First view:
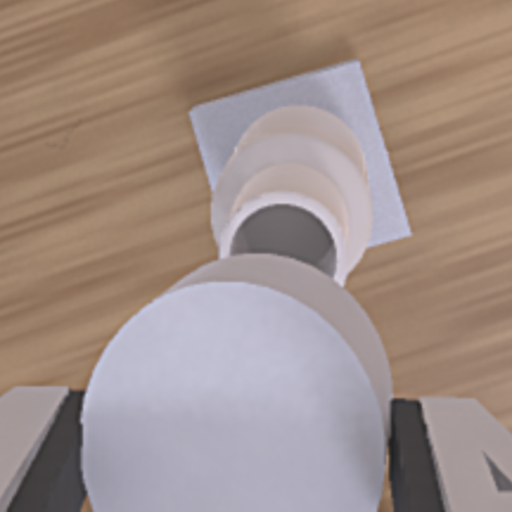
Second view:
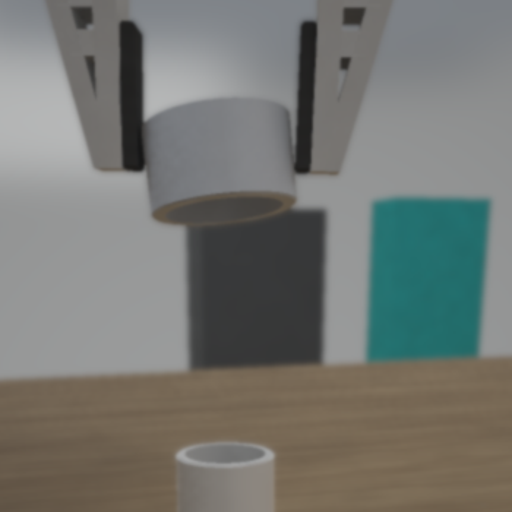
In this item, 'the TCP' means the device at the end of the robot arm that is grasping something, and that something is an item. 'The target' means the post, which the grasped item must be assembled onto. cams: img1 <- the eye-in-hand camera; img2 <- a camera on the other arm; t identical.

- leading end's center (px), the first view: [260, 390]
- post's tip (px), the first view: [283, 258]
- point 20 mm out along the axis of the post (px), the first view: [272, 312]
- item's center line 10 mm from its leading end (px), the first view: [237, 429]
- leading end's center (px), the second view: [224, 211]
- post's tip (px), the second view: [225, 453]
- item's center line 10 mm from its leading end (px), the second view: [217, 145]
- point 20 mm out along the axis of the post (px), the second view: [224, 336]
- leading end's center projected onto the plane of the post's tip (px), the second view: [226, 453]
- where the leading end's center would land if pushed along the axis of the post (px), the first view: [284, 257]
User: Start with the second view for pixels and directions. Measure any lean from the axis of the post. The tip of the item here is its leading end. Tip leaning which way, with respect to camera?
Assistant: Toward the camera.
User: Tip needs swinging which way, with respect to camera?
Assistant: Away from the camera.
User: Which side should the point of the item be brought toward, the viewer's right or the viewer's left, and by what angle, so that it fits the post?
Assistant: The viewer's left, 5°
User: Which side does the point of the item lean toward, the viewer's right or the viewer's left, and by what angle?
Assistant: The viewer's right, 5°
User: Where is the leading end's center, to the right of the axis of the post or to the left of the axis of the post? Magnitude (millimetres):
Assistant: right, 0.2 mm
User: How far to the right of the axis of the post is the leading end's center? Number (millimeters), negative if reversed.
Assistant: 0.2
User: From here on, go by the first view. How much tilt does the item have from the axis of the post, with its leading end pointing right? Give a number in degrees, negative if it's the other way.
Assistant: 7
